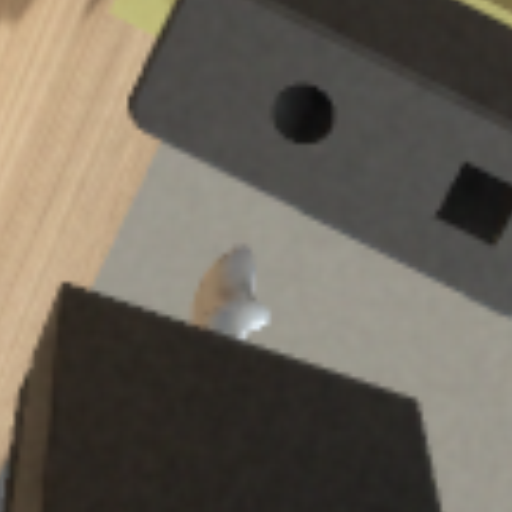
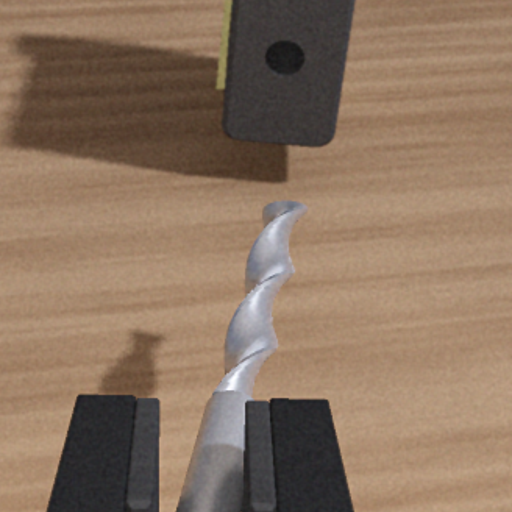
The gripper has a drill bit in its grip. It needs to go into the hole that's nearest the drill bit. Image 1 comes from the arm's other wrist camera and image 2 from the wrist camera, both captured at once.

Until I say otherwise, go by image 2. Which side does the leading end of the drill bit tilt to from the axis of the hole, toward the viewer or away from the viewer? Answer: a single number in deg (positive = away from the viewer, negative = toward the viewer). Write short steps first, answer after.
Leading end at (285, 209)
50 mm back along its center line: (221, 461)
If it were straight, that would be at (286, 487)
The difference has a component of 20.7 px toward the viewer
At about 7.15 px/mm, that's 20.7 / 7.15 = 2.9 mm
Its back end leans asin(2.9 / 50) = 3° that way, so its leading end points away from the viewer
Answer: 3
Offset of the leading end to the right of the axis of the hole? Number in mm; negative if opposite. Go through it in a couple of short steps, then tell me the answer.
Leading end at (285, 209), hole at (284, 58)
Gap along the axis ≈ 42.9 mm
Pushed straight in, it lands at (284, 58)
Its miss has a component of 0.1 px to the right
Scale that way ≈ 6.32 px/mm
Offset = 0.1 / 6.32 = 0.0 mm
Answer: 0.0
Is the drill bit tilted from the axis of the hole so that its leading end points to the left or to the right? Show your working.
Leading end at (285, 209)
50 mm back along its center line: (221, 461)
If it were straight, that would be at (286, 487)
The difference has a component of 64.3 px to the left
At about 9.92 px/mm, that's 64.3 / 9.92 = 6.5 mm
Its back end leans asin(6.5 / 50) = 7° that way, so its leading end points to the right
Answer: Right
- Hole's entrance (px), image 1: (303, 114)
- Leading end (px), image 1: (236, 280)
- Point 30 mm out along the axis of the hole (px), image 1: (259, 223)
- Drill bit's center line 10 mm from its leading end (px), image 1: (229, 317)
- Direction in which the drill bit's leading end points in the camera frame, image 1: [0.11, -0.16, 0.98]
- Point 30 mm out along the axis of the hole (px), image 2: (285, 158)
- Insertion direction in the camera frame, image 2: [0.07, -0.54, 0.84]
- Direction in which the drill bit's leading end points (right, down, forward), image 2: [0.20, -0.49, 0.85]
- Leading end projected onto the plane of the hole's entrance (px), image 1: (303, 114)
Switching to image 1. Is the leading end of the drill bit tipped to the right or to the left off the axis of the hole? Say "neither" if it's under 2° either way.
Left
